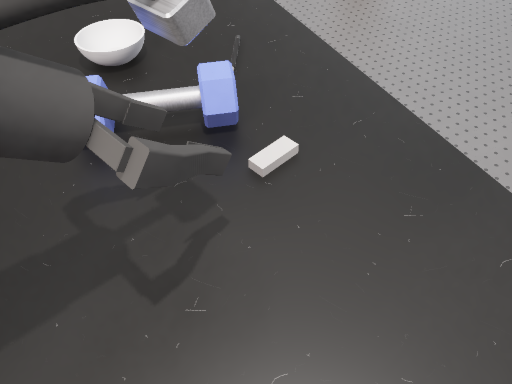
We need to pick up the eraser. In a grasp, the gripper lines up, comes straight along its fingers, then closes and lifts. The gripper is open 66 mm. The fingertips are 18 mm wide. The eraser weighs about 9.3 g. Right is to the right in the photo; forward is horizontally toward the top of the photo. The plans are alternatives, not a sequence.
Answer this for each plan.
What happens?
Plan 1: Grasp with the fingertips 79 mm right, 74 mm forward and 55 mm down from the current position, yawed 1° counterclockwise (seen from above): The fingers miss it, and close on air.
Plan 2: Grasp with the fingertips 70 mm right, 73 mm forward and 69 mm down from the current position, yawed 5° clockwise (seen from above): It's held firmly, and lifts cleanly.
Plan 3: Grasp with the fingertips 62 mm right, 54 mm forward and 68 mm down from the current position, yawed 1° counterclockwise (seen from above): It's held firmly, and lifts cleanly.
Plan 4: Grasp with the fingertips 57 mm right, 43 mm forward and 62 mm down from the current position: The fingers miss it, and close on air.
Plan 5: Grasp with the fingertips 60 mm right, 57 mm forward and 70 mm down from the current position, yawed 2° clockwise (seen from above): It's held firmly, and lifts cleanly.
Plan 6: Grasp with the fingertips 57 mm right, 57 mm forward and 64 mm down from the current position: It slips out as the fingers close.
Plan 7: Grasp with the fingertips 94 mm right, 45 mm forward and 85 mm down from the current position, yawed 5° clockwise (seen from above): A finger hits the eraser on the way in.
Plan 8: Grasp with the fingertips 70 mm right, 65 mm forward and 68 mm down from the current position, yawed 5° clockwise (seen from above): It's held firmly, and lifts cleanly.
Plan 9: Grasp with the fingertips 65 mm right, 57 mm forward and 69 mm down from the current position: It's held firmly, and lifts cleanly.
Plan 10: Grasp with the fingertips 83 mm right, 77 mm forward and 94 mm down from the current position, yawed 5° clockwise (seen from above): A finger hits the table on the way in.
